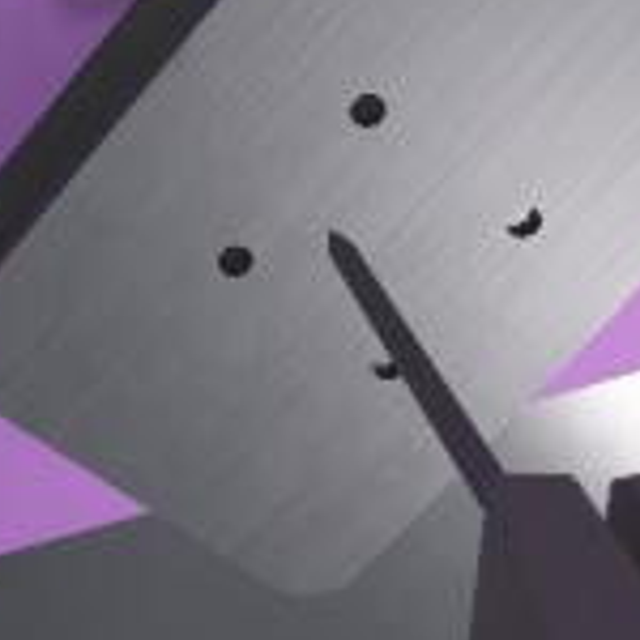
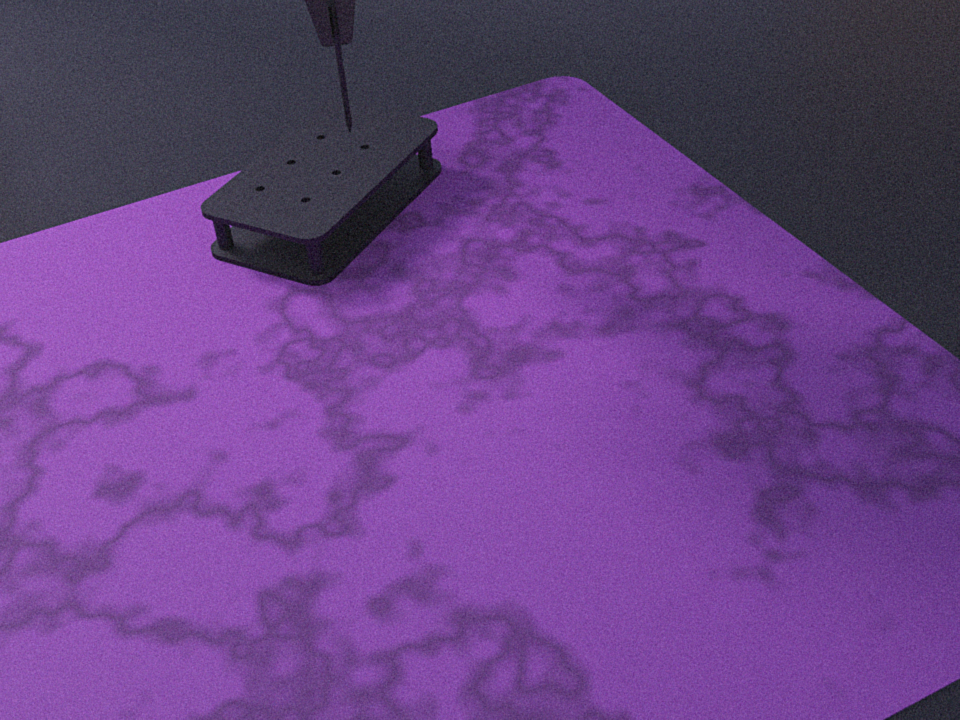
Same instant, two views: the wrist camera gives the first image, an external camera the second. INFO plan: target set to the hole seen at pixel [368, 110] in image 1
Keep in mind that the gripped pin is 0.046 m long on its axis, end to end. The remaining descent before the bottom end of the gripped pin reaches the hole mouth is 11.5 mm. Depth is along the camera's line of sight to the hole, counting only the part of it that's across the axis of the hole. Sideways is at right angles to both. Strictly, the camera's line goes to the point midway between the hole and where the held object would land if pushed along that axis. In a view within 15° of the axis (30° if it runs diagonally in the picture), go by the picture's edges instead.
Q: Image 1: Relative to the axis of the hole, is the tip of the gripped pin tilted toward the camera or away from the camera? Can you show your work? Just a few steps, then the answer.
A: If it were straight, the gripped pin would be seen about 35° from end-on
It's seen about 31° from end-on
Its rear end leans 35 - 31 = 4° toward the camera, so its tip points away from the camera
=> Away

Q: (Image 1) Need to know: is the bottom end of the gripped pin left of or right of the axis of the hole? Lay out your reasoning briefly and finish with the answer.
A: Tip at [329, 230], hole at [368, 110]
Gap along the axis ≈ 11.5 mm
Pushed straight in, it lands at [289, 157]
Its miss has a component of 91.3 px left
Scale that way ≈ 11.8 px/mm
Offset = 91.3 / 11.8 = 7.7 mm
=> Left

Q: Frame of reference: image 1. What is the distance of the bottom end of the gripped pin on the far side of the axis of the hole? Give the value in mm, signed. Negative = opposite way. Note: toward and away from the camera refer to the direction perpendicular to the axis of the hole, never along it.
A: 0.1

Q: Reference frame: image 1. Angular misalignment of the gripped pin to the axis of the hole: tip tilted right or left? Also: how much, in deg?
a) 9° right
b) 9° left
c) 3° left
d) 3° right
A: c
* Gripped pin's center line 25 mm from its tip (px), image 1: [472, 457]
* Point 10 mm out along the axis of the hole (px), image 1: [411, 168]
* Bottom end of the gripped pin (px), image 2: [350, 132]
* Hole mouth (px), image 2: [336, 172]
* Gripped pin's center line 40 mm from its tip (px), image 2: [333, 20]
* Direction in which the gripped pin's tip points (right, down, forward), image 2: [0.05, 0.71, 0.70]
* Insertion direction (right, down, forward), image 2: [0.07, 0.77, 0.64]
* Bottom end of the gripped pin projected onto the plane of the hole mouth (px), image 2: [354, 163]
